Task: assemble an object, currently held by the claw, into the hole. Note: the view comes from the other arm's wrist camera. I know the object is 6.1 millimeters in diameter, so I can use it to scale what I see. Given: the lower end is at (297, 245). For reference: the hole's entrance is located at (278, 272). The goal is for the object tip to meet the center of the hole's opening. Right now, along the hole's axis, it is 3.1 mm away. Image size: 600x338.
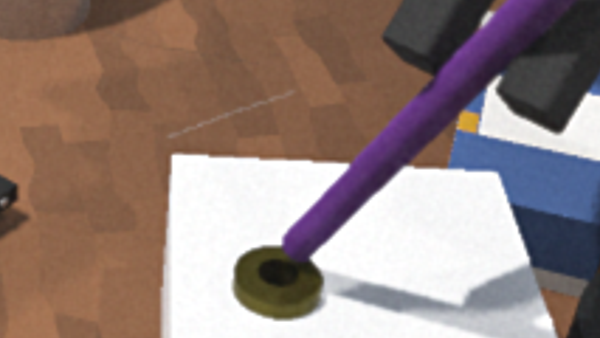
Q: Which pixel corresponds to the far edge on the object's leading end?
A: (301, 232)
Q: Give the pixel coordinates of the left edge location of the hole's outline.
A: (257, 269)
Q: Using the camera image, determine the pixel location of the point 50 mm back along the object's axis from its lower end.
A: (479, 62)
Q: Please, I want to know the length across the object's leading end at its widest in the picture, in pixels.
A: 37 px
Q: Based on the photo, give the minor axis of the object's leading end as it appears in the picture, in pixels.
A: 26 px
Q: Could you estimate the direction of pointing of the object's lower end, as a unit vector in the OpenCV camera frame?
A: [-0.35, 0.57, 0.74]
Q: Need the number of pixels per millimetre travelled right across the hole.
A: 6.2
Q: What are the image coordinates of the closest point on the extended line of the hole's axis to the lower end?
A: (280, 258)
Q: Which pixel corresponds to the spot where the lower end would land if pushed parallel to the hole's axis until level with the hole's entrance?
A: (295, 259)
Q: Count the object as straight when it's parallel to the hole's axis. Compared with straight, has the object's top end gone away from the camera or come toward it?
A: Toward
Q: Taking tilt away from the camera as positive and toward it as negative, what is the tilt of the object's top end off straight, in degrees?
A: -12°
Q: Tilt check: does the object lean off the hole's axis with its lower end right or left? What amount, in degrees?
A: left, 23°
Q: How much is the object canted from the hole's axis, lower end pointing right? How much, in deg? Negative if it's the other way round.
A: -23
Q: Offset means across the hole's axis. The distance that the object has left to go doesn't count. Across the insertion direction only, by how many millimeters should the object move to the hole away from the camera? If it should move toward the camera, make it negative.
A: -3.9 mm
